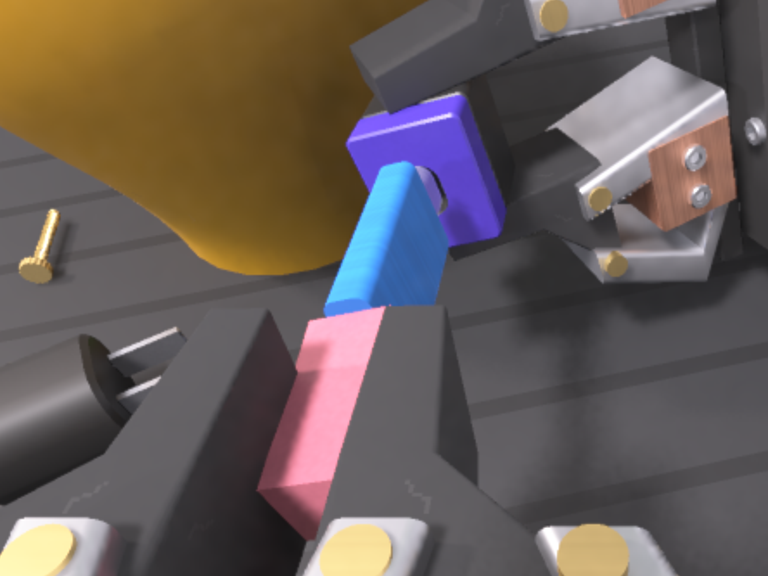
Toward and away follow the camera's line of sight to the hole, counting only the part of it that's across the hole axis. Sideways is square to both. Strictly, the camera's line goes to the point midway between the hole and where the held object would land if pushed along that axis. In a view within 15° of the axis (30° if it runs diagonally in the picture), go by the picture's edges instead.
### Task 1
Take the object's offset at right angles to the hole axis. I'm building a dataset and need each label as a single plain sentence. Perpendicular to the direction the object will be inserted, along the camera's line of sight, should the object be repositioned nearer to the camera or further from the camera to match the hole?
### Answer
It should be repositioned further from the camera.
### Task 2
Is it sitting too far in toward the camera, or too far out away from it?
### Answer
Too far in toward the camera
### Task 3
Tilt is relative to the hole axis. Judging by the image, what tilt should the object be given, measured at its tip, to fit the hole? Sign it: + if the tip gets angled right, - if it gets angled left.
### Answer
2°
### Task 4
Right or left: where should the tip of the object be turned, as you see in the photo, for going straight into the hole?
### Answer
right
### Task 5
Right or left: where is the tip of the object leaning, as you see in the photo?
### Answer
left
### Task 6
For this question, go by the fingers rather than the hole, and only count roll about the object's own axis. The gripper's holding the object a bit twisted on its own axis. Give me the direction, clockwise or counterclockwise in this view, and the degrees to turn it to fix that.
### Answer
Clockwise, 12°
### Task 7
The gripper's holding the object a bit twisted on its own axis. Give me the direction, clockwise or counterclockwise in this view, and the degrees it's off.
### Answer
Counterclockwise, 12°
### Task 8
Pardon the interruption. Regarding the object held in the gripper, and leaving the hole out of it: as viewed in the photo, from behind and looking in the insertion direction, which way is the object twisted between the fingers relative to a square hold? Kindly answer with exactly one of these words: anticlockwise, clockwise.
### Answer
anticlockwise
